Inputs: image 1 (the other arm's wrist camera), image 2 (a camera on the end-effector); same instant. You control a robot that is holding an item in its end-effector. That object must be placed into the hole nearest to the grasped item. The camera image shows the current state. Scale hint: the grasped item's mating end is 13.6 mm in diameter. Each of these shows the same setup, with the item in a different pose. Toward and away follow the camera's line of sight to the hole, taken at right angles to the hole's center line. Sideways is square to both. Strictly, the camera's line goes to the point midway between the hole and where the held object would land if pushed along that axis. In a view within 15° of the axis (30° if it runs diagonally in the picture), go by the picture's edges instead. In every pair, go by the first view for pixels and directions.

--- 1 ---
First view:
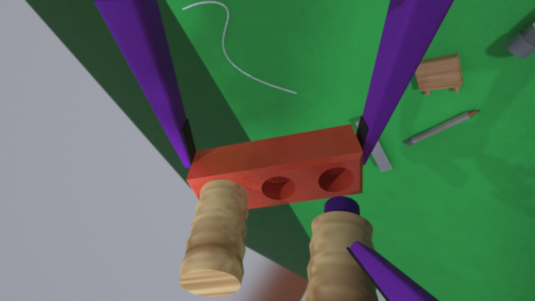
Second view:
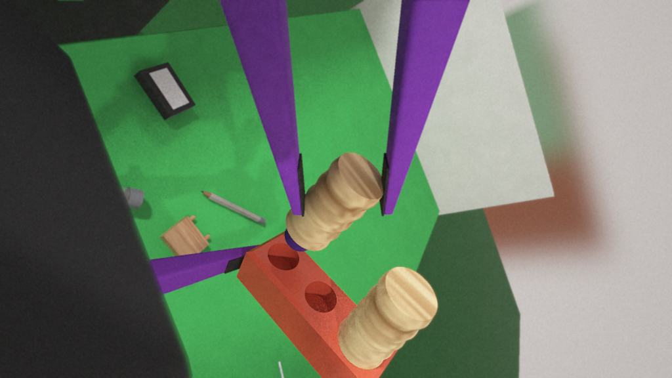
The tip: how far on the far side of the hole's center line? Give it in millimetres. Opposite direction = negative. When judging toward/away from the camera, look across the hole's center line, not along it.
4.1
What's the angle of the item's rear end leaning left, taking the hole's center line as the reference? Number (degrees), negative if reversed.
12.2
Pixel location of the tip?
(341, 206)
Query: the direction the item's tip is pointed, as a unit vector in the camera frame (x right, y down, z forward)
[0.21, -0.66, 0.72]

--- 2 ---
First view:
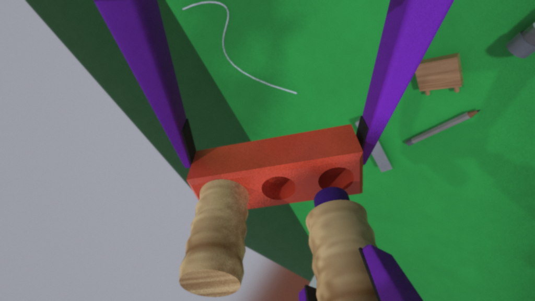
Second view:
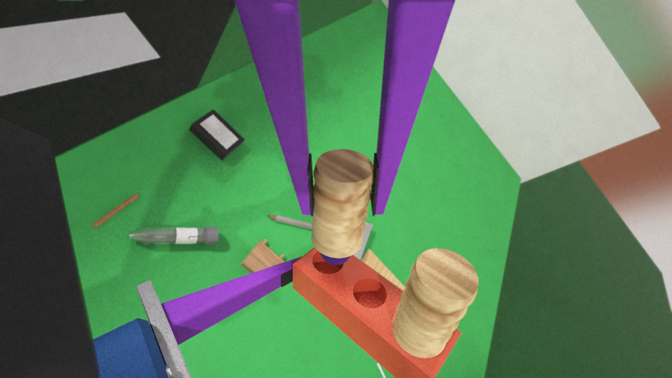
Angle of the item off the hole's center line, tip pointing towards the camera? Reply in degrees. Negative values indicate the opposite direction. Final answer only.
-0.5
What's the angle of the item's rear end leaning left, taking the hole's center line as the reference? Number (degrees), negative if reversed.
-0.7
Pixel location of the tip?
(330, 198)
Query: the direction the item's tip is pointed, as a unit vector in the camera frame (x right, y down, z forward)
[-0.01, -0.62, 0.78]

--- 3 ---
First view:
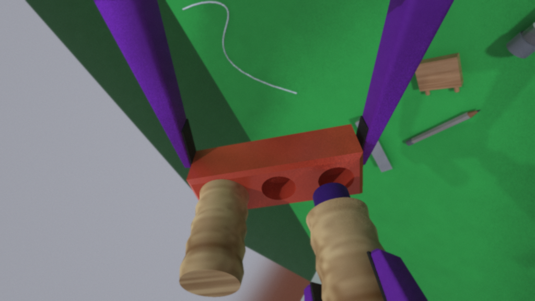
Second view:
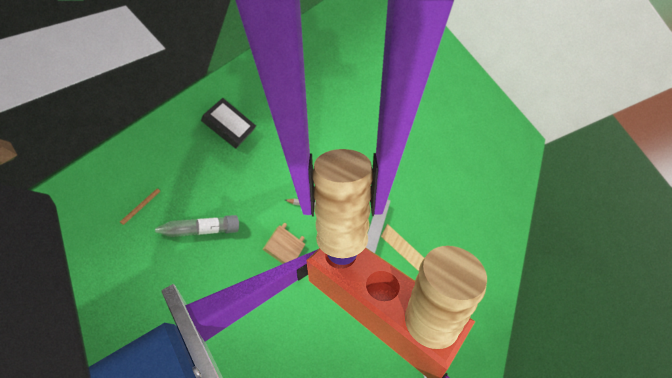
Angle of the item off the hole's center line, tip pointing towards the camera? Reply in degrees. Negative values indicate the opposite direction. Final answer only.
4.1
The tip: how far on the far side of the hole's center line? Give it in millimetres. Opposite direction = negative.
-4.3
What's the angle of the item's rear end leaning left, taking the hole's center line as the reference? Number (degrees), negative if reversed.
-2.9
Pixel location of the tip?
(329, 193)
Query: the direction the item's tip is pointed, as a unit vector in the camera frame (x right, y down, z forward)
[-0.07, -0.67, 0.74]

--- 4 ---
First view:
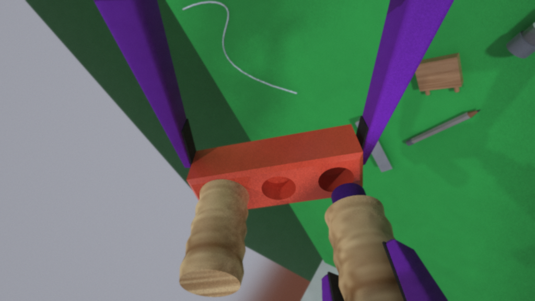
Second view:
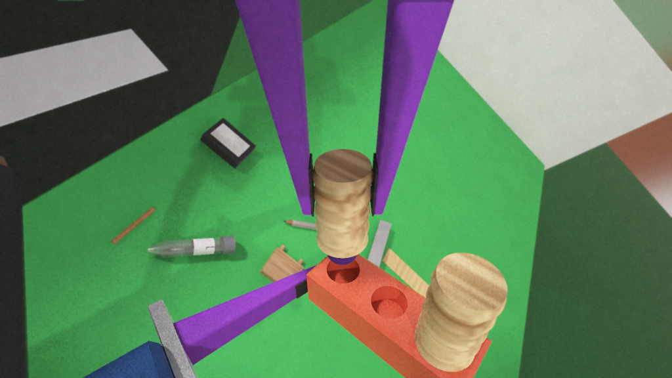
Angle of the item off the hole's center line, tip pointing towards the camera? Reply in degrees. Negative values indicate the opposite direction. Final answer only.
-0.2
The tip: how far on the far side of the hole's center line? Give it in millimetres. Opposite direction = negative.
3.6
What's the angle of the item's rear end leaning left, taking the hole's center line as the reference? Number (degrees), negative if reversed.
-0.4
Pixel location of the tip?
(347, 193)
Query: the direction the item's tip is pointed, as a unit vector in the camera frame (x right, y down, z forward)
[0.00, -0.63, 0.78]
